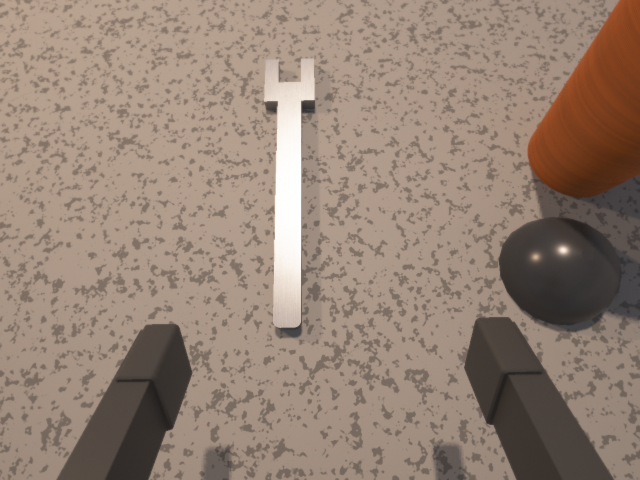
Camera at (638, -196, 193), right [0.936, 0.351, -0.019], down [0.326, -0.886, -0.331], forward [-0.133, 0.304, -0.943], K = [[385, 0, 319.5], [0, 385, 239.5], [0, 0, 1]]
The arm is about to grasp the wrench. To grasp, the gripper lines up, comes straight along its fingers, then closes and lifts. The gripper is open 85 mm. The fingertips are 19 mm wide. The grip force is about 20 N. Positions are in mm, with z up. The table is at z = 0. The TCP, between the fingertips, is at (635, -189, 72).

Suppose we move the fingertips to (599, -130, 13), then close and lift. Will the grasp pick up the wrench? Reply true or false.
true

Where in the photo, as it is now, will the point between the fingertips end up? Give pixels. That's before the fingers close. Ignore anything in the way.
(301, 215)

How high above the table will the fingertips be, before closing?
13 mm

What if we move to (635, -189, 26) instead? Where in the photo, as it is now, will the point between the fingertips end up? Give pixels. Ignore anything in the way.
(327, 354)

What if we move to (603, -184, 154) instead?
(82, 152)

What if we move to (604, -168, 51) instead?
(268, 267)

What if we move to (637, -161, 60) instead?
(358, 275)
